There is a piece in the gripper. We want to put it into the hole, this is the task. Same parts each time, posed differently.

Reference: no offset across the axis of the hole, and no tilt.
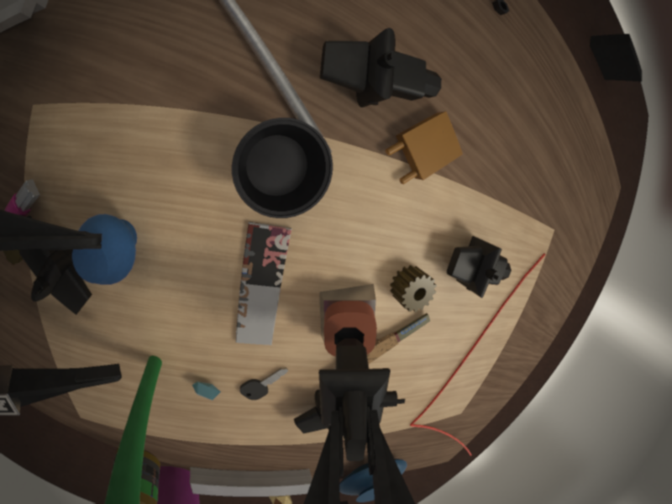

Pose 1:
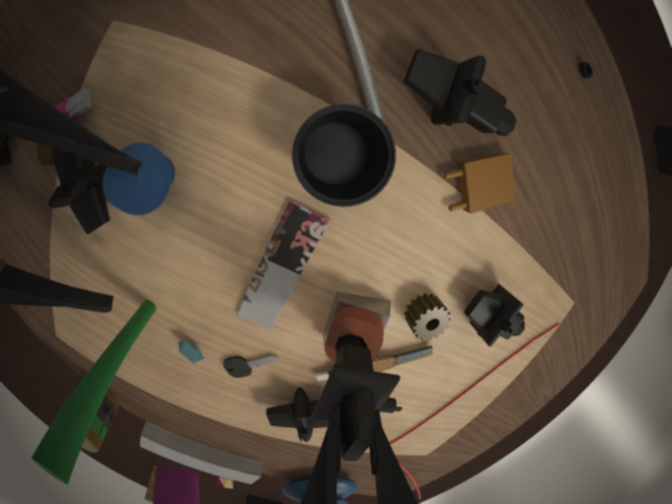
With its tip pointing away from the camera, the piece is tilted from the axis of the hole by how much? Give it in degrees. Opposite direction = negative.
-1.9

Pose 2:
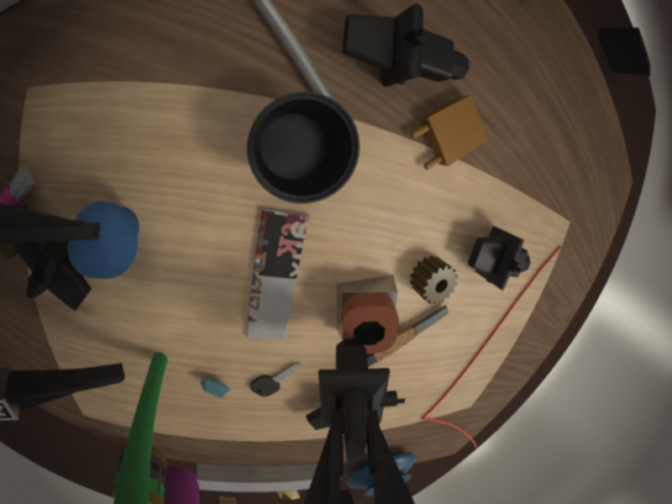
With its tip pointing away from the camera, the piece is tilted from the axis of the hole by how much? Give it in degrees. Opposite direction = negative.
+2.4
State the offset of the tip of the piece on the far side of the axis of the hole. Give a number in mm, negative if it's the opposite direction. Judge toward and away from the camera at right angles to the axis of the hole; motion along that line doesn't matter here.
+7.3

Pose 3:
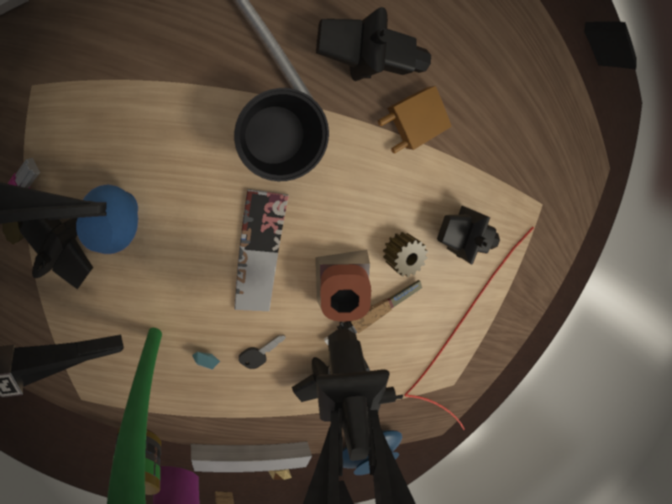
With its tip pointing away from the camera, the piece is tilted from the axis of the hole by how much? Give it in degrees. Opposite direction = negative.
-7.1
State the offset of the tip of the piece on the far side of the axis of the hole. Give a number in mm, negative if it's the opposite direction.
+5.2

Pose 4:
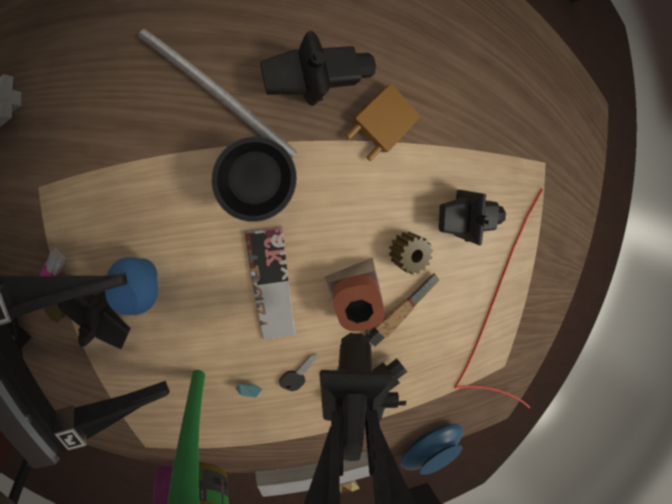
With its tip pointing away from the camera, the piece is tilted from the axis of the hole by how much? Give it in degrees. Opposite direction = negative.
-4.6
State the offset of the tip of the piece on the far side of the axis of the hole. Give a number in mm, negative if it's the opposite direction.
+0.4

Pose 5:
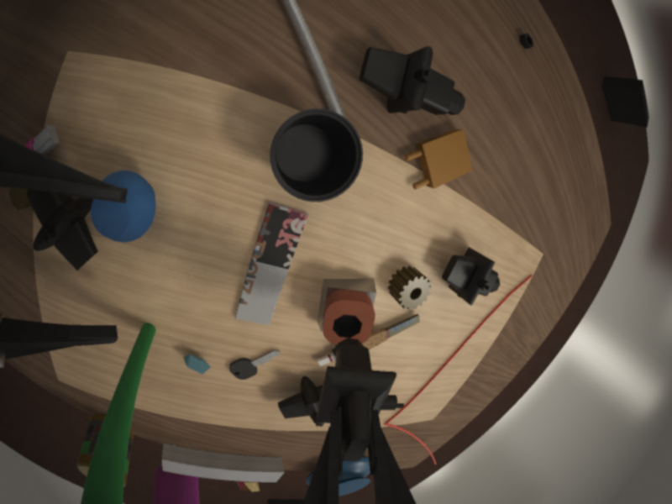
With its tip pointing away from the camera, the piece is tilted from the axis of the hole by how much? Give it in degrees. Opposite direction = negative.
-0.1
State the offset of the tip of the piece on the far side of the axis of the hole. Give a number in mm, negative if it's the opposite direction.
+1.5

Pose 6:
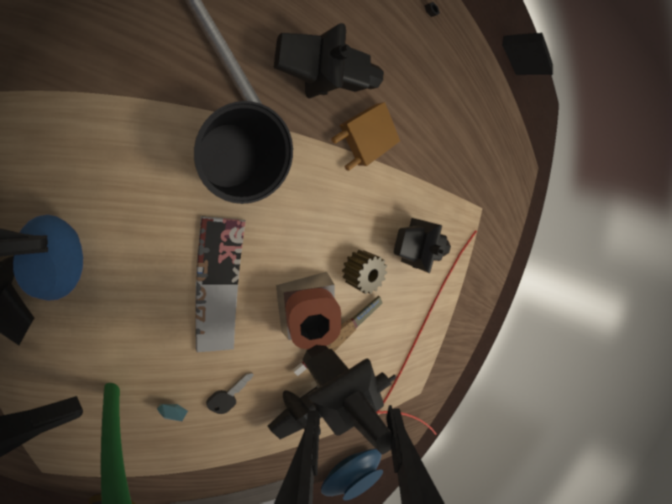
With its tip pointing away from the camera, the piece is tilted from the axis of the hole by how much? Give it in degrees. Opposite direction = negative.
-3.1
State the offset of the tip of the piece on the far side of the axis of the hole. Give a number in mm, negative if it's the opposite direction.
+7.1
